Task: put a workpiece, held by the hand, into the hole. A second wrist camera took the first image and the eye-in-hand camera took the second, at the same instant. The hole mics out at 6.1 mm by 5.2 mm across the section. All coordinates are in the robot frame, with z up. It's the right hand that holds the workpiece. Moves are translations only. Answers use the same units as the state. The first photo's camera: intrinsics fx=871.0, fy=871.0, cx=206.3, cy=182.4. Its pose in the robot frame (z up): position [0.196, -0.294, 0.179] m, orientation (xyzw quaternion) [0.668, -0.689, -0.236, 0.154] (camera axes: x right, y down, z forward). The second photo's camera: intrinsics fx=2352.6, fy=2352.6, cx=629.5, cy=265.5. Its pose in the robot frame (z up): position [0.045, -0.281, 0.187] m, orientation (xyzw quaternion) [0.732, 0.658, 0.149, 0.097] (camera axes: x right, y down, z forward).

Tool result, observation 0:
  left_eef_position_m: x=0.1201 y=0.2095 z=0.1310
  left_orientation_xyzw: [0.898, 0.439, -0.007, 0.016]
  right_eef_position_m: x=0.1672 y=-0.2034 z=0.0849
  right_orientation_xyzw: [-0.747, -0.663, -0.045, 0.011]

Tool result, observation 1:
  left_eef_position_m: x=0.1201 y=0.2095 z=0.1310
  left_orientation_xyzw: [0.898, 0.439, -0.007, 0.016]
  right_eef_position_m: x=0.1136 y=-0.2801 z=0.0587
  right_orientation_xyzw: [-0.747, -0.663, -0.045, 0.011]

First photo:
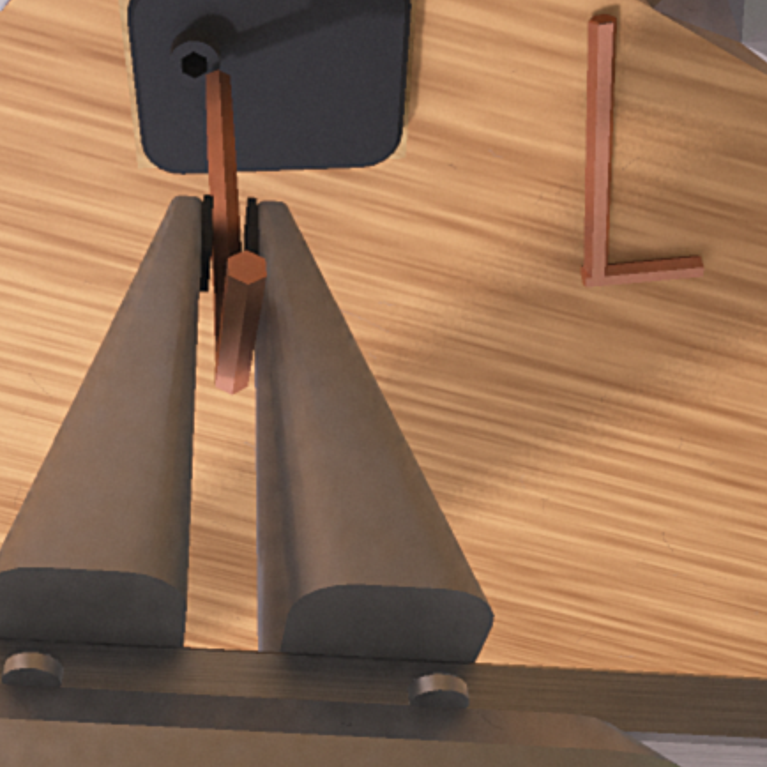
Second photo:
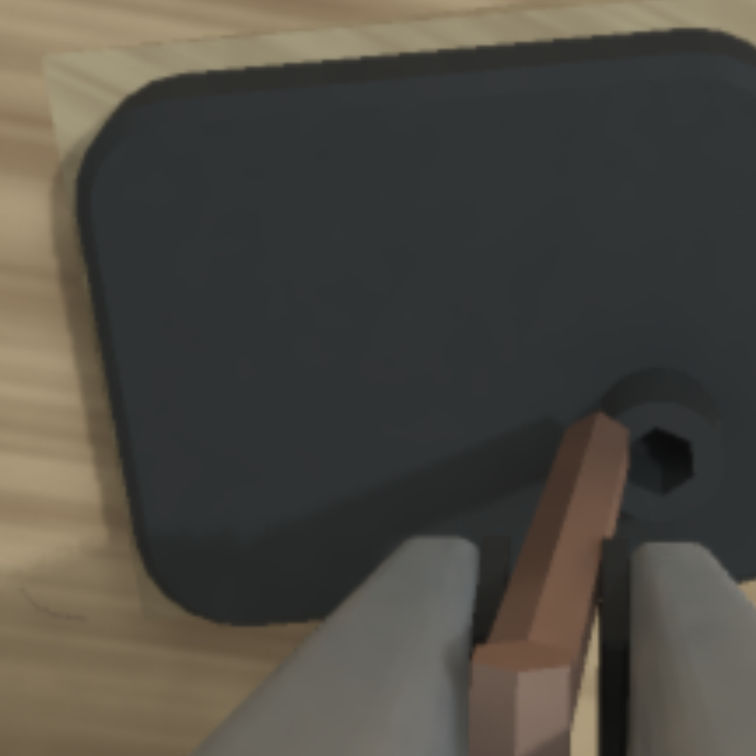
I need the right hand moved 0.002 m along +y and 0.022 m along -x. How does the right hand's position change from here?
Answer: x=-0.0220 y=0.0020 z=0.0000
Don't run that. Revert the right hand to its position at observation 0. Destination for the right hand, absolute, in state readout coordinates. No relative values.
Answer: x=0.1672 y=-0.2034 z=0.0849
